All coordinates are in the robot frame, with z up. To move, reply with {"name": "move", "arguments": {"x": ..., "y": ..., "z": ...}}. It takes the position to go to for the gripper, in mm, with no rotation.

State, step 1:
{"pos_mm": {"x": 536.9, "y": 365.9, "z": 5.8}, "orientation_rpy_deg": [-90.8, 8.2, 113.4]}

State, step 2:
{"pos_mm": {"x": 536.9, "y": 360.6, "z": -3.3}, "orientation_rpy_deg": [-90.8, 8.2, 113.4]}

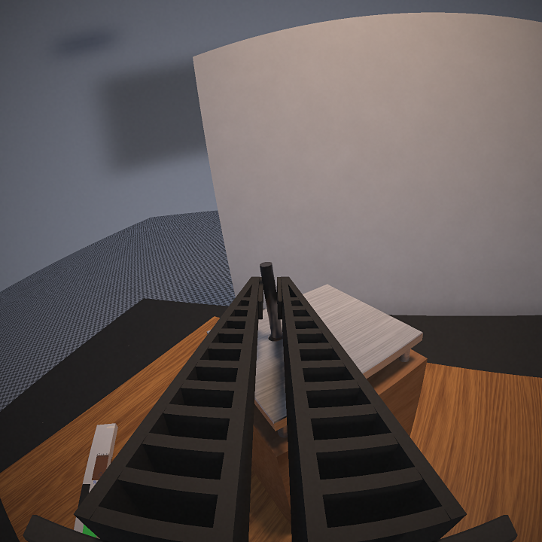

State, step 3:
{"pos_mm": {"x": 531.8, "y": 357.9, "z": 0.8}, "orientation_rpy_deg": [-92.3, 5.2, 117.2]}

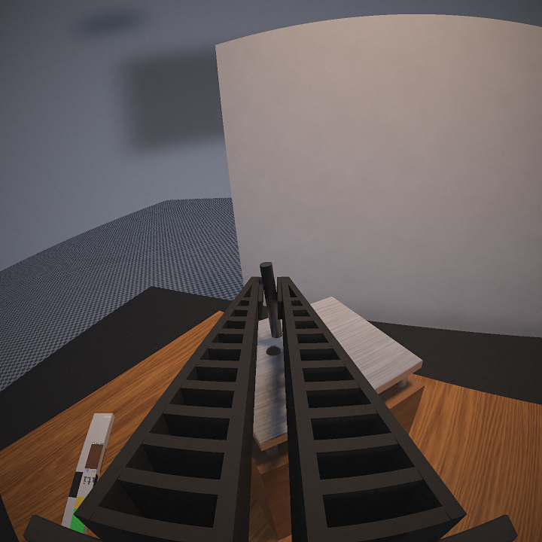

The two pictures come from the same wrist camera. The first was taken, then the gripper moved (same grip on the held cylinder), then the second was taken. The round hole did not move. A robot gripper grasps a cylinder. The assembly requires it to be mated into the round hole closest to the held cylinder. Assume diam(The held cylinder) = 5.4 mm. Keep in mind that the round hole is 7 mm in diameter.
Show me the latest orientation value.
[-92.3, 5.2, 117.2]
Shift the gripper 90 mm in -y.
{"name": "move", "arguments": {"x": 531.8, "y": 267.9, "z": 0.8}}
